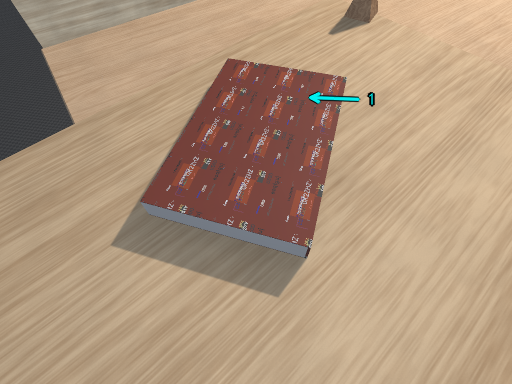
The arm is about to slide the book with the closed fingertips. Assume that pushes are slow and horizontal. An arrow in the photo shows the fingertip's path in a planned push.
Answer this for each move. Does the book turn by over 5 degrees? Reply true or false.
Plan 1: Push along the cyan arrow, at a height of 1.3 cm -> true
